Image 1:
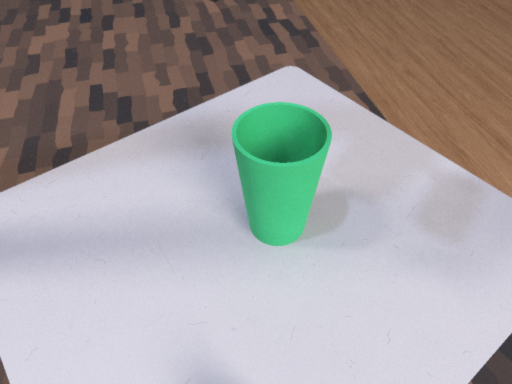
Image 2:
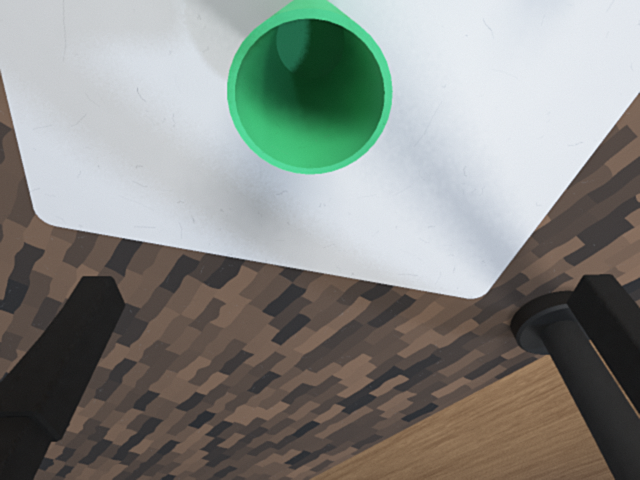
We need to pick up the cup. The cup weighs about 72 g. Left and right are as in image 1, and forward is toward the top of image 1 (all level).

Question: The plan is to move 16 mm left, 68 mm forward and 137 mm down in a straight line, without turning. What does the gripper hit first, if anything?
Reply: Nothing
